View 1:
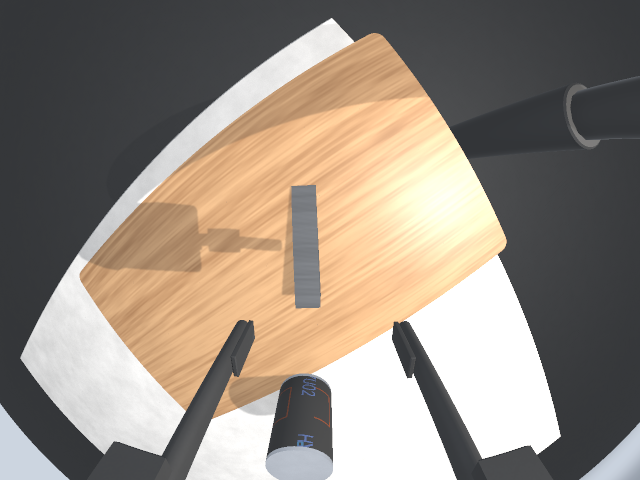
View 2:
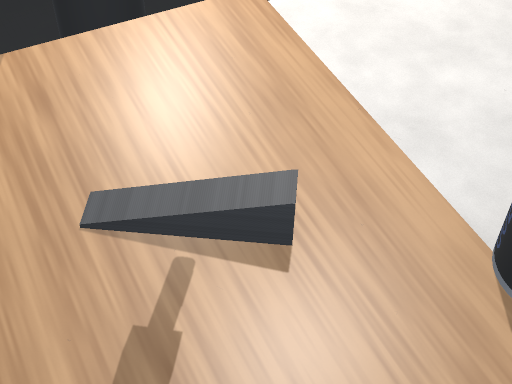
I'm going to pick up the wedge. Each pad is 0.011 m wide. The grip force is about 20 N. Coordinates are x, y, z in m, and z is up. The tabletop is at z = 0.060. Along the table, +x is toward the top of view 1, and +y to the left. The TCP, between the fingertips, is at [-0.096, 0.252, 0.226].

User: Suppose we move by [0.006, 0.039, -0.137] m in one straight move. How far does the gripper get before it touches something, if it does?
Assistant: All the way

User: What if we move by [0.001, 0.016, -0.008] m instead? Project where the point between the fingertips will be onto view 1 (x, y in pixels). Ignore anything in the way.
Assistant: [293, 321]

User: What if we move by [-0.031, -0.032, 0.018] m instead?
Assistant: [386, 399]
